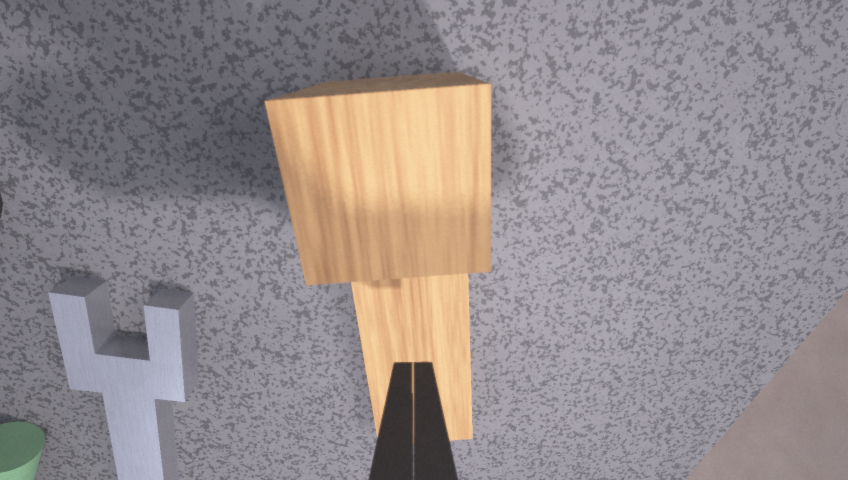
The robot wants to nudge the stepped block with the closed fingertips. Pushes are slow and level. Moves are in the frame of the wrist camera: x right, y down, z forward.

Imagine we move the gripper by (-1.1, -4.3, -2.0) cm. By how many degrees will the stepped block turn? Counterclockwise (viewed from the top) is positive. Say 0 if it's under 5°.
0

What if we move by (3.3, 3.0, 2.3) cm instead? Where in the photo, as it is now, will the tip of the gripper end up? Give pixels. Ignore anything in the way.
(503, 433)

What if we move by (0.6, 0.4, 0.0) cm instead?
(431, 388)

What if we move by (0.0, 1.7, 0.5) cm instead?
(413, 420)

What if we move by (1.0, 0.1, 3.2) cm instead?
(439, 350)

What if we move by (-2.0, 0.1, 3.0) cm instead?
(363, 351)

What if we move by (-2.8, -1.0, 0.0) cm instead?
(324, 343)
